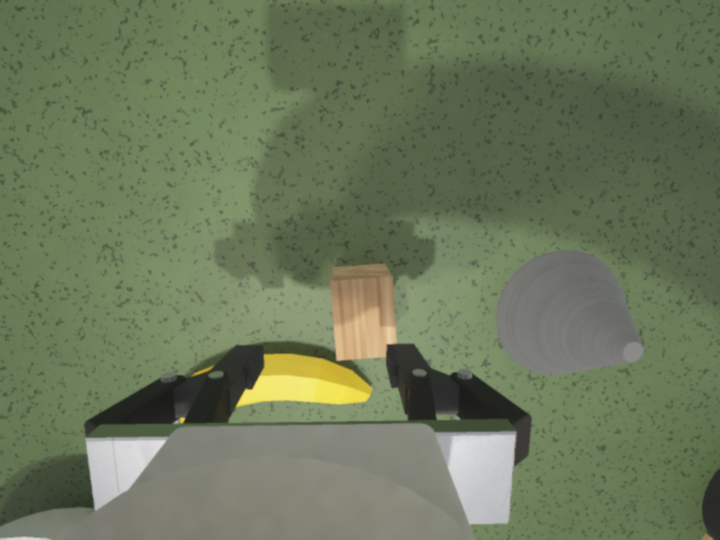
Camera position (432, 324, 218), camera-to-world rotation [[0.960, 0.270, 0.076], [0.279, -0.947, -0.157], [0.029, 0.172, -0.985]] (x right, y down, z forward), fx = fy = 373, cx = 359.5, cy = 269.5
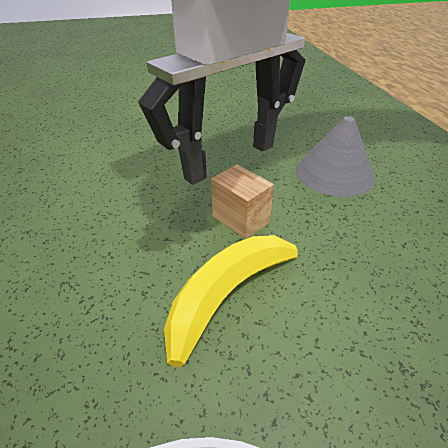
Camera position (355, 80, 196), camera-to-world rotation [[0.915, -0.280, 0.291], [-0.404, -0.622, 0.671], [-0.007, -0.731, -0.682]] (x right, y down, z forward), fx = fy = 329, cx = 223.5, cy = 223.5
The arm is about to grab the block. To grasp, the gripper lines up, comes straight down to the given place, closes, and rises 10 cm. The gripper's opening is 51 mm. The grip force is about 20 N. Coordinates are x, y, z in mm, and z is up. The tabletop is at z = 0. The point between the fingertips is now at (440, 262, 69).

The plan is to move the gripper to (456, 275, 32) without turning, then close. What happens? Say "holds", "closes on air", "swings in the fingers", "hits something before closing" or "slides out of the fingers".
holds

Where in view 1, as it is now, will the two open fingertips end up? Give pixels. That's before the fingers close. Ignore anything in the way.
(317, 311) and (416, 310)

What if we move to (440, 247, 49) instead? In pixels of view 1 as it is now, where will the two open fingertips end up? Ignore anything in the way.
(266, 367) and (372, 366)

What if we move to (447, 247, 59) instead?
(277, 379) and (389, 378)

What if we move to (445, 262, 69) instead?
(275, 358) and (396, 357)

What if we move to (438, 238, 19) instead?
(270, 358) and (361, 357)
